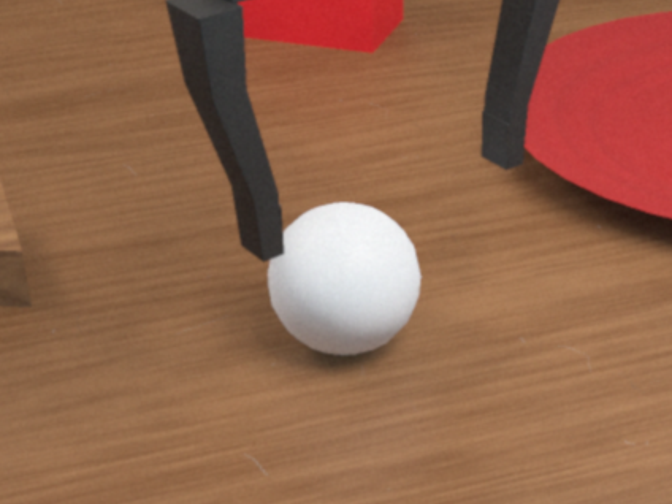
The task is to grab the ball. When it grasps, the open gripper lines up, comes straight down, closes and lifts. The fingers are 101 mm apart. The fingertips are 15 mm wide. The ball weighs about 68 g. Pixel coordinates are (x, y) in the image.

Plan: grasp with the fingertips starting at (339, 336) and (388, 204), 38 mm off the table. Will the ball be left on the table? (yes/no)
no
